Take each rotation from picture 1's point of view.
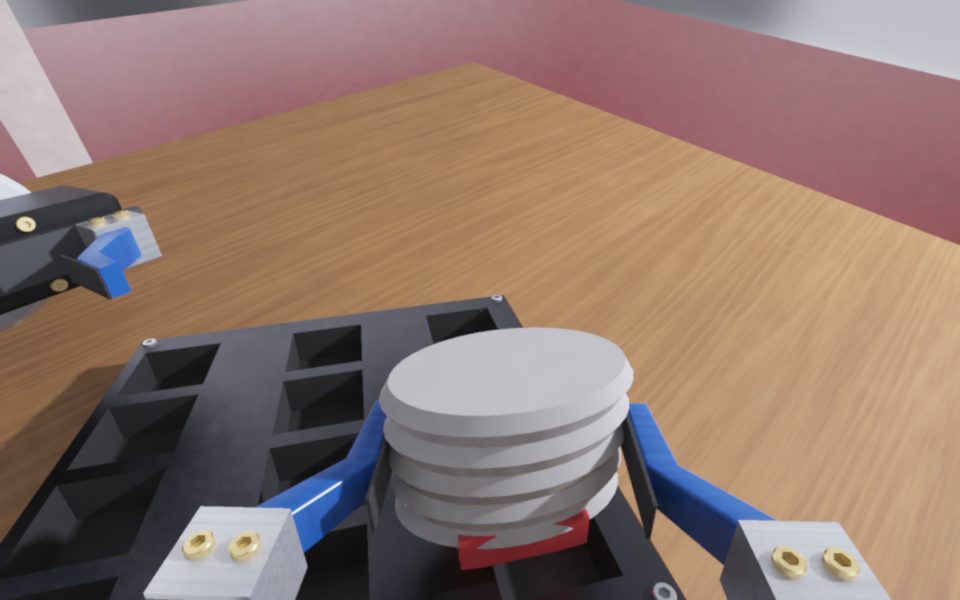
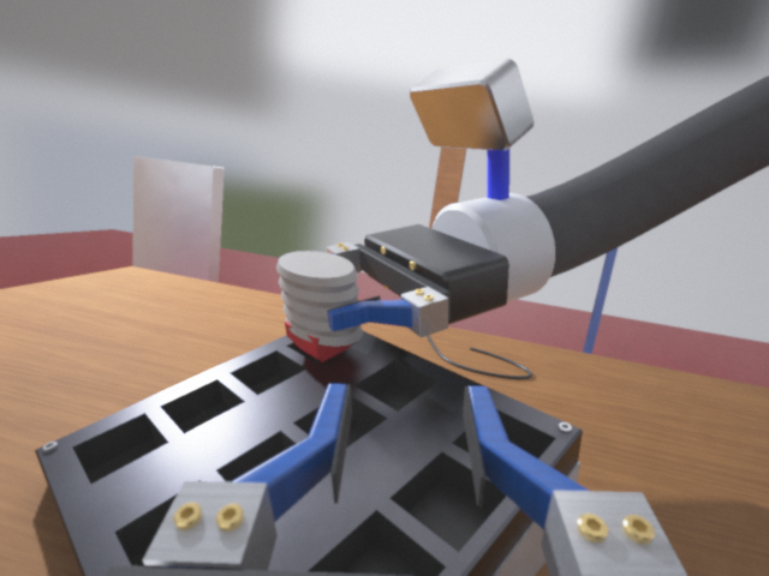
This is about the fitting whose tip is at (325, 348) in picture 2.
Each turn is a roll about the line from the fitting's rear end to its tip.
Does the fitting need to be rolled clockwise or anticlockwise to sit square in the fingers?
Clockwise
